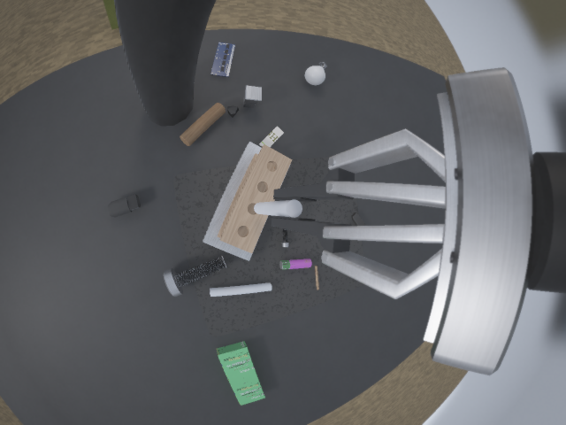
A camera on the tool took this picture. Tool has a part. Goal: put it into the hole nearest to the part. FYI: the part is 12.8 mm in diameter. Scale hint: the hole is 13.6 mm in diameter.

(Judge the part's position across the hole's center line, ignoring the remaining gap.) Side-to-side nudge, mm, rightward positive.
-3.3 mm
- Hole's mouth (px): (253,208)
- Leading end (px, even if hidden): (259,208)
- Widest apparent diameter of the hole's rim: 12 px
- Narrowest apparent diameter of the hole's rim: 11 px
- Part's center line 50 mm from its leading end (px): (274,208)
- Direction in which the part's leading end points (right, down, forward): [-0.37, -0.02, 0.93]
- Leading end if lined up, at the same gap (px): (256,208)
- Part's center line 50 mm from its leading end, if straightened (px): (274,206)
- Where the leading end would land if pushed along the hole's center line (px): (255,208)
